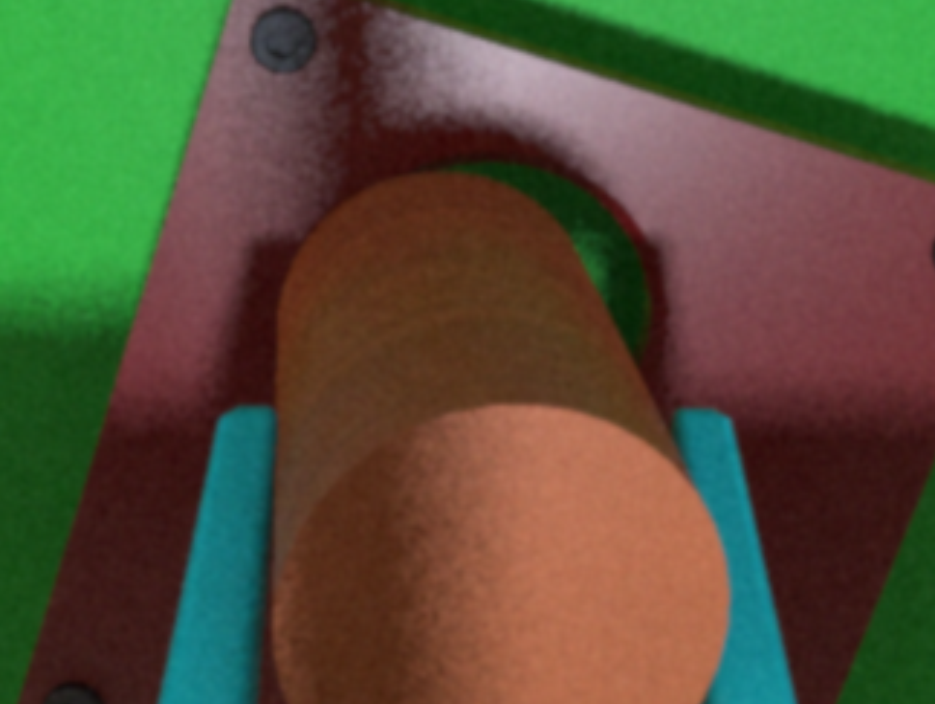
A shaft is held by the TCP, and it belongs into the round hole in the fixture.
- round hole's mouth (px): (490, 323)
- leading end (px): (437, 323)
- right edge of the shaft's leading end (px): (592, 311)
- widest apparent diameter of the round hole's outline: 324 px
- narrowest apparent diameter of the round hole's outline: 304 px
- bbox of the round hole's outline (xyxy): [328, 167, 651, 472]
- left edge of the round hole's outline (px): (328, 331)
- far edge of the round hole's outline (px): (496, 472)
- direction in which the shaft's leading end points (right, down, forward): [-0.14, -0.21, 0.97]
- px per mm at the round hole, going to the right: 10.4
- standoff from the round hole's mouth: 0.14 cm
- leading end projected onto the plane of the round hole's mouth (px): (437, 318)

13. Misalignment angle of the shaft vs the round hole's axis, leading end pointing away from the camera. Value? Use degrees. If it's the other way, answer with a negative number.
0

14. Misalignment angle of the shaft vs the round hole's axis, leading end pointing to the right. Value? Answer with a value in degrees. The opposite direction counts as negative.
-5

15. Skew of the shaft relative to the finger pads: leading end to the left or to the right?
left

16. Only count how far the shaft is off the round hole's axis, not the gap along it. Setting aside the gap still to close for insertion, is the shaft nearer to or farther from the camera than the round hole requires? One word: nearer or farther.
nearer

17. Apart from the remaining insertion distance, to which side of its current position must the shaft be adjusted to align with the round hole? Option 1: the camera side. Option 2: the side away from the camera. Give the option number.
2

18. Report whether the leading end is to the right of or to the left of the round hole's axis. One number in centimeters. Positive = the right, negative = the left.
-0.52

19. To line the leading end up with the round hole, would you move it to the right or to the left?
right
